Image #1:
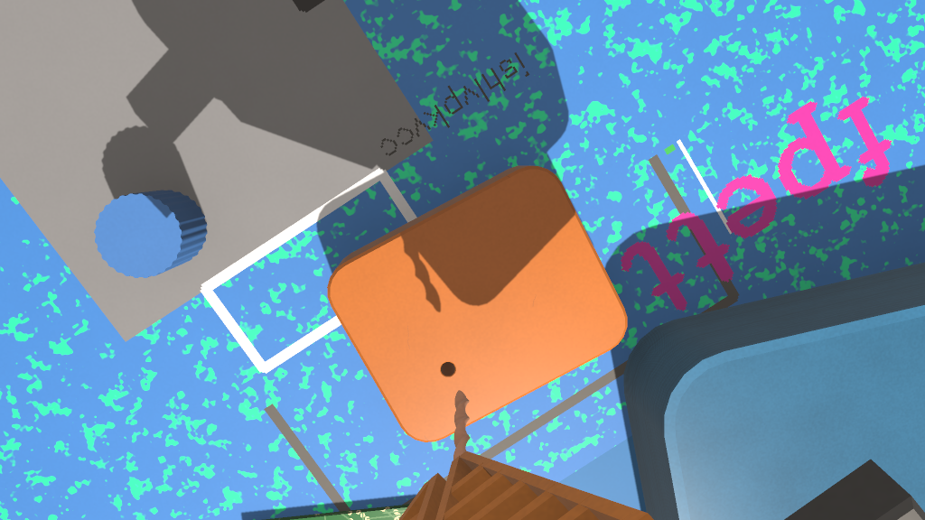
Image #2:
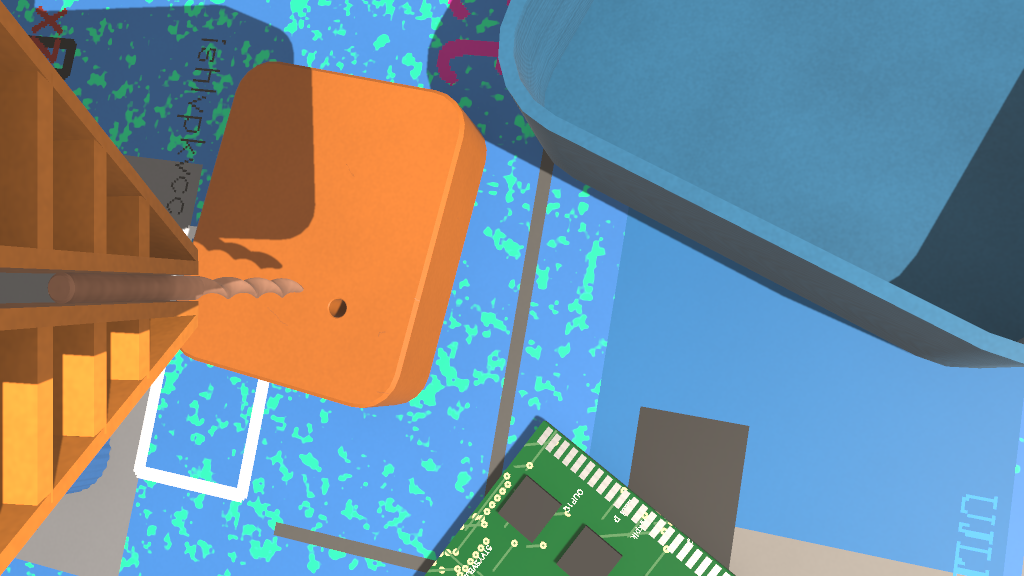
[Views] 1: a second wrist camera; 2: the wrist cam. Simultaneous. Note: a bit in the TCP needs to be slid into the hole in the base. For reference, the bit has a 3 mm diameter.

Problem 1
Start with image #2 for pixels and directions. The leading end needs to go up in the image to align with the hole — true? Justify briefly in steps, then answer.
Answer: Leading end at (295, 288), hole at (337, 307)
Gap along the axis ≈ 18.7 mm
Pushed straight in, it lands at (345, 299)
Its miss has a component of 9.8 px up in the image
Scale that way ≈ 5.46 px/mm
Offset = 9.8 / 5.46 = 1.8 mm
So: no
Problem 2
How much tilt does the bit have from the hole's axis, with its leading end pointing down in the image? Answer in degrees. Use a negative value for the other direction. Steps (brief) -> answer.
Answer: Leading end at (295, 288)
30 mm back along its center line: (180, 288)
If it were straight, that would be at (173, 259)
The difference has a component of 26.3 px down in the image
At about 8.26 px/mm, that's 26.3 / 8.26 = 3.2 mm
Its tail end leans asin(3.2 / 30) = 6° that way, so its leading end points up in the image
So: -6
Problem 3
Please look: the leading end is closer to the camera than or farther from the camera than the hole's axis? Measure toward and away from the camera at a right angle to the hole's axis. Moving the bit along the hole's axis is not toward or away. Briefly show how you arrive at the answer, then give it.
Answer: Image #2: leading end at (295, 288), hole at (337, 307)
Image #1: leading end at (462, 396), hole at (448, 369)
Let g be the gap along the axis, d the offset away from image #2's camera, and s the offset downward in image #2
s ≈ -1.8 mm
In image #2 it looks 7.1 mm out along the axis: 0.44 g + 0.9 d + 0.01 s = 7.1
In image #1 it looks 5.9 mm out along the axis: 0.3 g - 0.88 d + 0.36 s = 5.9
Solving: g = 18.5 mm, d = -1.1 mm
So: closer
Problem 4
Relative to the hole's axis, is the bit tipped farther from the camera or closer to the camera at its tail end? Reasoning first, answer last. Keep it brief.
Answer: Leading end at (295, 288)
30 mm back along its center line: (180, 288)
If it were straight, that would be at (173, 259)
The difference has a component of 11.8 px closer to the camera
At about 7.17 px/mm, that's 11.8 / 7.17 = 1.6 mm
Its tail end leans asin(1.6 / 30) = 3° that way, so its leading end points farther from the camera
So: closer
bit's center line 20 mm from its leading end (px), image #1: (462, 444)
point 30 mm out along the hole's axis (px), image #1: (454, 415)
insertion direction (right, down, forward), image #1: [-0.06, -0.14, 0.99]
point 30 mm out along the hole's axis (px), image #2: (247, 289)
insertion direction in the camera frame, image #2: [0.22, 0.11, 0.97]
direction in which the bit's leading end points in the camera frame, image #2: [0.18, 0.00, 0.98]
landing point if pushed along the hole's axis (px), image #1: (457, 369)
